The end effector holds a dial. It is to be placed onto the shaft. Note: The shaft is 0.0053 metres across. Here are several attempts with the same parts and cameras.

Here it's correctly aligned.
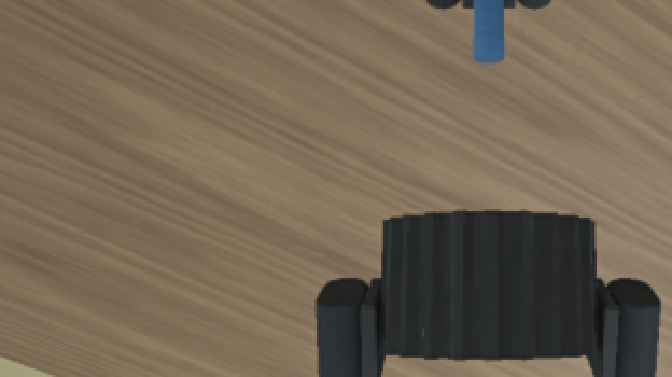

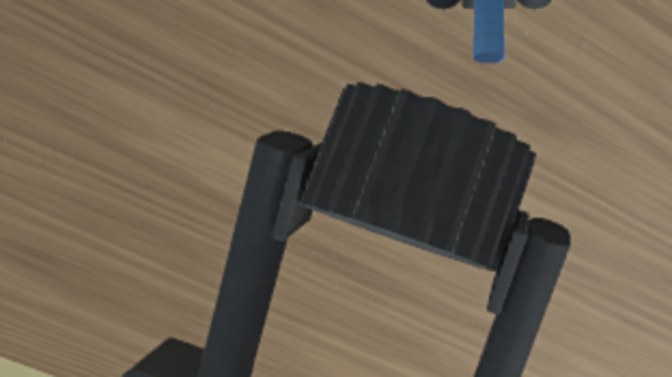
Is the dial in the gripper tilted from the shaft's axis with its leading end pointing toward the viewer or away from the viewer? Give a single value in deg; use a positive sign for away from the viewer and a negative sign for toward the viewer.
-1
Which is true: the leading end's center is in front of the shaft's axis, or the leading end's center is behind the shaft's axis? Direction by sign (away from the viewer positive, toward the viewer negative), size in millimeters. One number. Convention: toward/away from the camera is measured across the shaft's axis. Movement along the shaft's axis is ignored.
1.3
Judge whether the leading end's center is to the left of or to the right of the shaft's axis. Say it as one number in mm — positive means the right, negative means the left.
-8.0
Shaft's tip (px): [488, 58]
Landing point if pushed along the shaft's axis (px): [441, 60]
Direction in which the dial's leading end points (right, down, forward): [0.32, -0.93, 0.17]

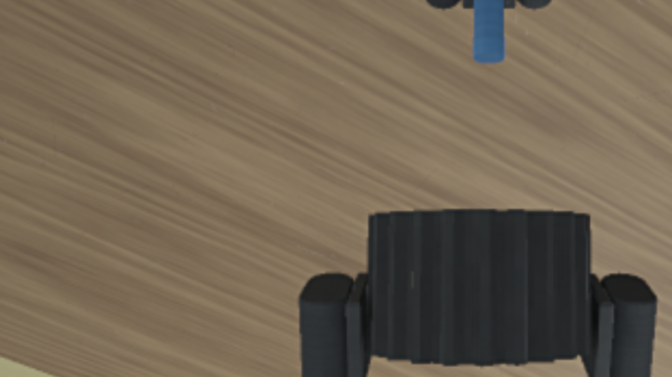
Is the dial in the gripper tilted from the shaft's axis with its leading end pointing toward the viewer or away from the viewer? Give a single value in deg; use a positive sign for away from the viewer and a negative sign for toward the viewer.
-4
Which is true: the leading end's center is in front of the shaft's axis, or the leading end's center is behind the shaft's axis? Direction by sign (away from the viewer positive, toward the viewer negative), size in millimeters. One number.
-4.7
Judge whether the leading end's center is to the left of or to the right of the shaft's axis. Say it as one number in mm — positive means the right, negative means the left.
-1.5
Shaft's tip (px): [488, 58]
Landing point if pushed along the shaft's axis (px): [480, 47]
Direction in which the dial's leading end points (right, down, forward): [0.00, -0.99, 0.12]

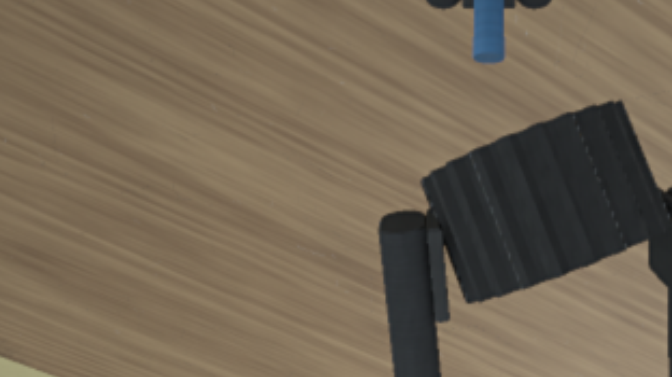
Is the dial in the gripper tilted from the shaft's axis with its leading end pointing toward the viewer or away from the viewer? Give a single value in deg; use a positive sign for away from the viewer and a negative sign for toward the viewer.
-6
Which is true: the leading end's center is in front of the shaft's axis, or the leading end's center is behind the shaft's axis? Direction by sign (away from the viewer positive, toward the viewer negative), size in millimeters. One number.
-4.8
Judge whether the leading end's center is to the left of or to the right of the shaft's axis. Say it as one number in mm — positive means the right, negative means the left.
5.2
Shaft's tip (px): [488, 58]
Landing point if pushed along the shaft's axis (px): [520, 47]
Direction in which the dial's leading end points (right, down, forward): [-0.36, -0.93, 0.09]

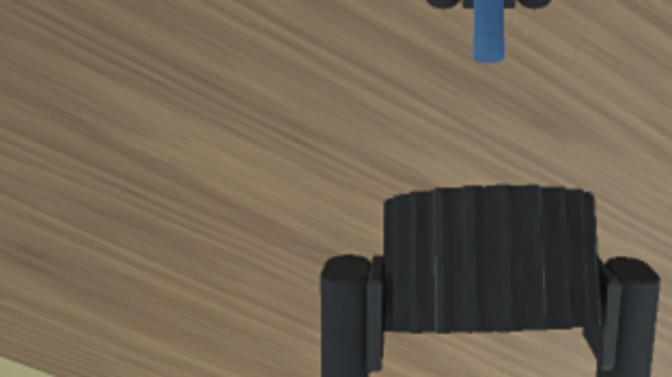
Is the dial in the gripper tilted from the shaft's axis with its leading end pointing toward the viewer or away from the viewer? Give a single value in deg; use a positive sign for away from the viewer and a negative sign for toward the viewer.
0
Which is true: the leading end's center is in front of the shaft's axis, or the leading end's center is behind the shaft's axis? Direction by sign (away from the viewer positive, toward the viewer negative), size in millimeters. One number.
0.0
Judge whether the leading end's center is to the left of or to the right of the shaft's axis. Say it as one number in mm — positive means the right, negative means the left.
0.1
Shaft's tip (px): [488, 58]
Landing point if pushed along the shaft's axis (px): [489, 58]
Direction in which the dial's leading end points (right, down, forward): [-0.03, -0.98, 0.18]

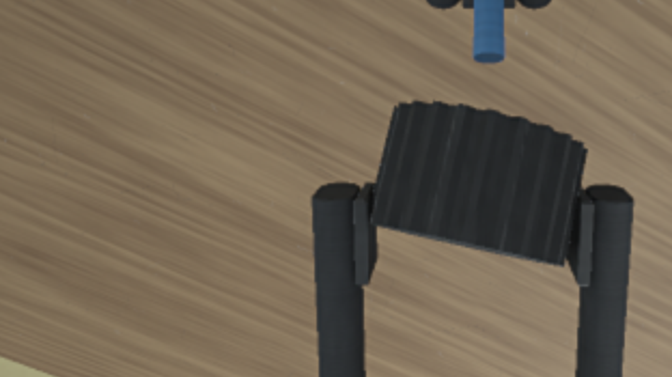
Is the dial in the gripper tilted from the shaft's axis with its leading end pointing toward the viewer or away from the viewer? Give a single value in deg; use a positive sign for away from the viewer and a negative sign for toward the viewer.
-3
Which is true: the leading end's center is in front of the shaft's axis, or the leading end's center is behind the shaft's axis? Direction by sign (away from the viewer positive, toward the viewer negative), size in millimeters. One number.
4.2
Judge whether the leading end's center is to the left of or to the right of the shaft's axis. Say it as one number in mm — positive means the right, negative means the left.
0.2
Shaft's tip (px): [488, 58]
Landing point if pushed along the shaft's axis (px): [490, 66]
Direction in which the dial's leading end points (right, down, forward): [0.21, -0.97, 0.14]

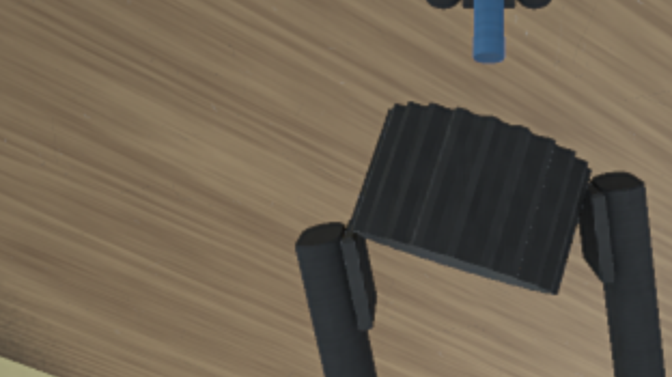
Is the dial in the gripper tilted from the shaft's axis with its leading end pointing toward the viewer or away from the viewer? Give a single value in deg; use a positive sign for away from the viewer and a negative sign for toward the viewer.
1
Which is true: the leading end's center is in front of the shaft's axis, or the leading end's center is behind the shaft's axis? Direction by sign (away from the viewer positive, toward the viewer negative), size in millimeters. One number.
-2.5
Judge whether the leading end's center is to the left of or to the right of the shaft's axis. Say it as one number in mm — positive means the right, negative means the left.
0.1
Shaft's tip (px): [488, 58]
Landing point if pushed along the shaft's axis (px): [489, 52]
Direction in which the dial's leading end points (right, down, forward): [0.29, -0.94, 0.19]

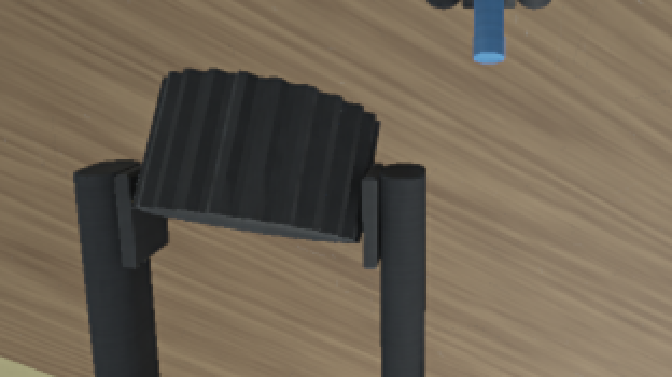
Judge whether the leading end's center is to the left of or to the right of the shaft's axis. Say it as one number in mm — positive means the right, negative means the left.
-34.3
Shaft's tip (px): [488, 58]
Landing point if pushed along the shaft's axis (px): [279, 51]
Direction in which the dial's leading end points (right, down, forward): [0.13, -0.97, 0.19]
